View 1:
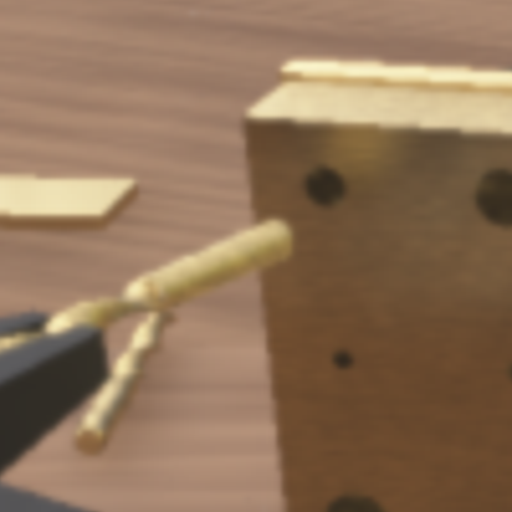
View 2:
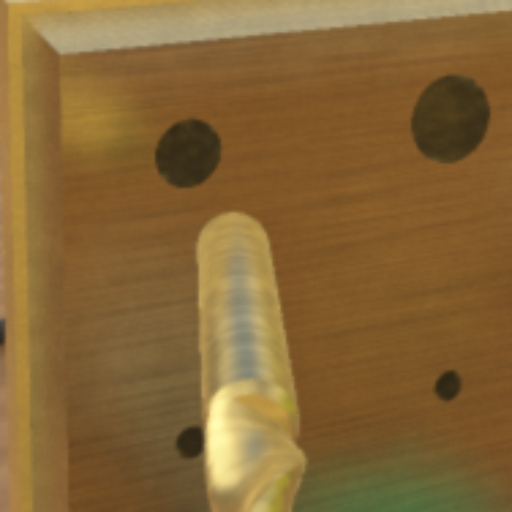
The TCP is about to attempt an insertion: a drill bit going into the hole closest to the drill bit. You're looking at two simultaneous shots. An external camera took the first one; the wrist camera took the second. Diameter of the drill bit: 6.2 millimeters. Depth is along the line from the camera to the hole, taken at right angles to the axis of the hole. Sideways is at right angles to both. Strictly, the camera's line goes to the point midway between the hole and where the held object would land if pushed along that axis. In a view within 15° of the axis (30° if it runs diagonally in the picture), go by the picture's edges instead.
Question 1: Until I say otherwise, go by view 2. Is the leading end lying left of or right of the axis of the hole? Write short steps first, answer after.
Leading end at (233,244), hole at (188,153)
Gap along the axis ≈ 14.5 mm
Pushed straight in, it lands at (177,186)
Its miss has a component of 11.5 px left
Scale that way ≈ 9.62 px/mm
Offset = 11.5 / 9.62 = 1.2 mm
Answer: left

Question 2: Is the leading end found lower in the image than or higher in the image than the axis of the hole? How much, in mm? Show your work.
Leading end at (233,244), hole at (188,153)
Gap along the axis ≈ 14.5 mm
Pushed straight in, it lands at (177,186)
Its miss has a component of 31.3 px down in the image
Scale that way ≈ 9.88 px/mm
Offset = 31.3 / 9.88 = 3.2 mm
Answer: lower, 3.2 mm

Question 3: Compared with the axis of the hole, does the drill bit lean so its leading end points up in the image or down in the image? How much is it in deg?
0°
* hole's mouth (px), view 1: (324,186)
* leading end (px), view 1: (281,237)
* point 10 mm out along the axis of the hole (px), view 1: (298,208)
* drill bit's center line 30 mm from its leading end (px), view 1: (137,301)
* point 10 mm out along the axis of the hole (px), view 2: (226,188)
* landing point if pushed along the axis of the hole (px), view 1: (319,204)
